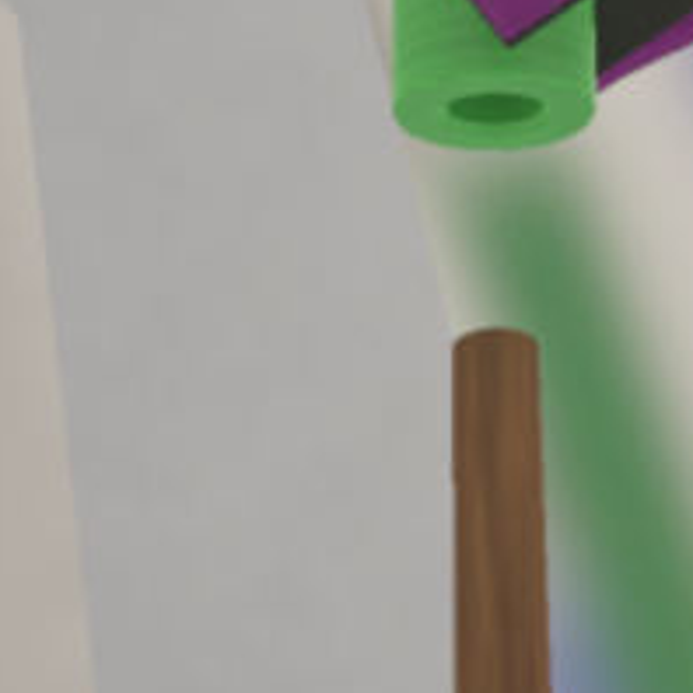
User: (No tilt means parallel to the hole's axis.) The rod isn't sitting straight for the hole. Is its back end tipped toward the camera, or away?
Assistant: Toward
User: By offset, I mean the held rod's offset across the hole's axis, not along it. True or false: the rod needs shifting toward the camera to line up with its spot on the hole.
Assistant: True
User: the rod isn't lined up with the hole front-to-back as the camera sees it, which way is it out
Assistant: back, away from the camera
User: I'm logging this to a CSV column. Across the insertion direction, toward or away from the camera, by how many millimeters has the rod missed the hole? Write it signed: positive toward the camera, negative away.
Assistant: -11.3
